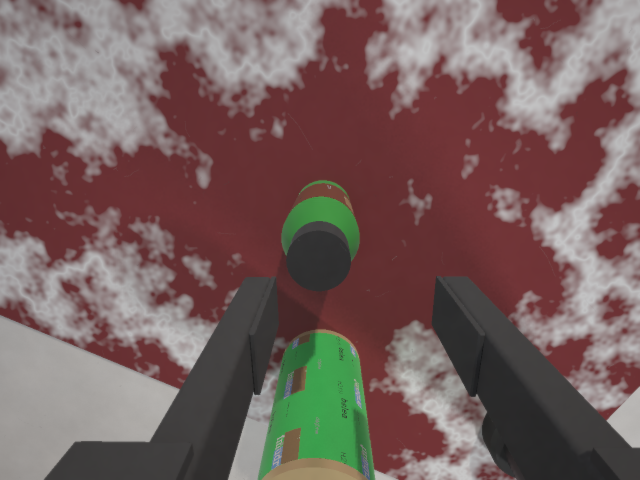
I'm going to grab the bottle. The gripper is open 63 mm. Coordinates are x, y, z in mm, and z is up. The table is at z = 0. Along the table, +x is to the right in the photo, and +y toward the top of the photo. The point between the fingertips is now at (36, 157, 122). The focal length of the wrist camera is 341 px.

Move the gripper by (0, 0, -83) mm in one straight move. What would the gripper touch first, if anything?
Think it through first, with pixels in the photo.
Path of the gripper's tip: (355, 300) to (345, 239)
Height above the table: 122 mm to 38 mm
After 37 mm, a finger hits the bottle at (287, 247).
Answer: The bottle
